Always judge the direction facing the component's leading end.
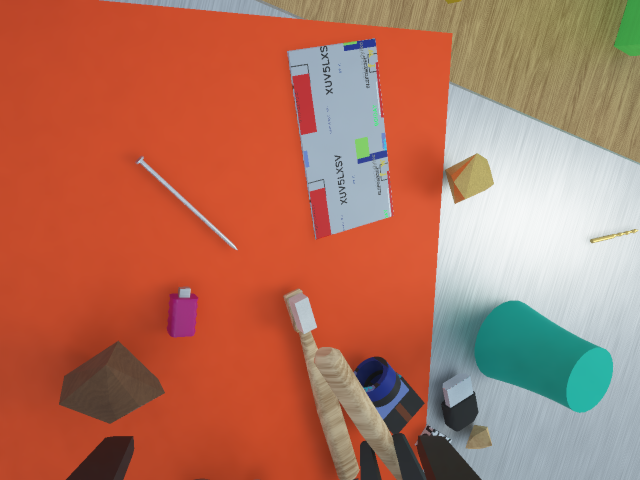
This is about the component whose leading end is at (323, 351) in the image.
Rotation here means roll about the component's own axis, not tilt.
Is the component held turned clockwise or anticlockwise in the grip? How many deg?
Clockwise, 19°
